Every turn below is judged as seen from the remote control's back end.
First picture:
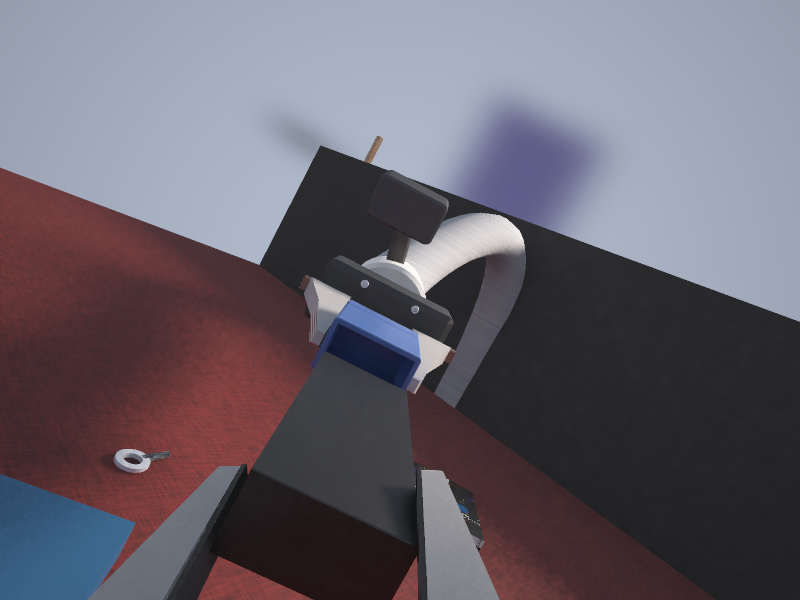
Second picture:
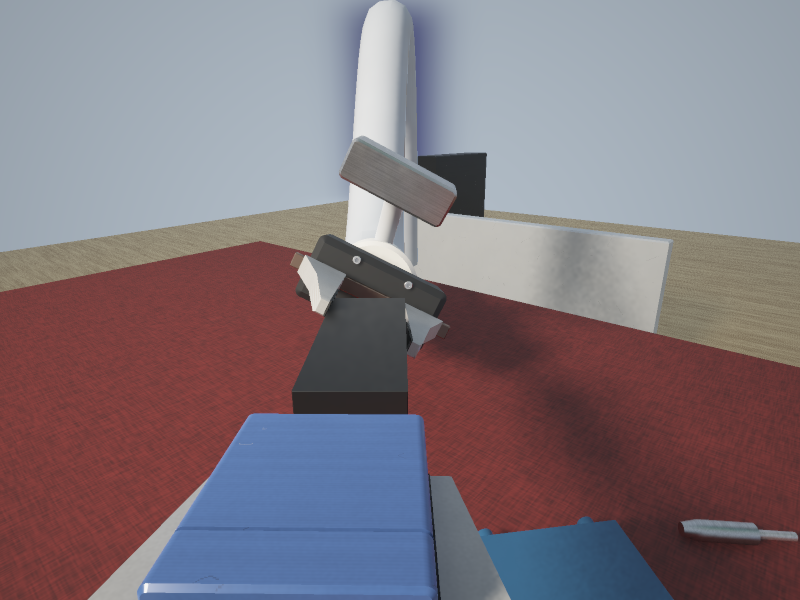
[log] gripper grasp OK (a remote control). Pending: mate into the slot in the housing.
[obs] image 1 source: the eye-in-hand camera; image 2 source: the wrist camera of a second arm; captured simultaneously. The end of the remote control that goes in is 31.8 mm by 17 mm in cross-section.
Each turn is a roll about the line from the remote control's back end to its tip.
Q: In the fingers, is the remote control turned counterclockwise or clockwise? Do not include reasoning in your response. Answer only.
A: Clockwise

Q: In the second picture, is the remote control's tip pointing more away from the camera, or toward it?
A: Toward
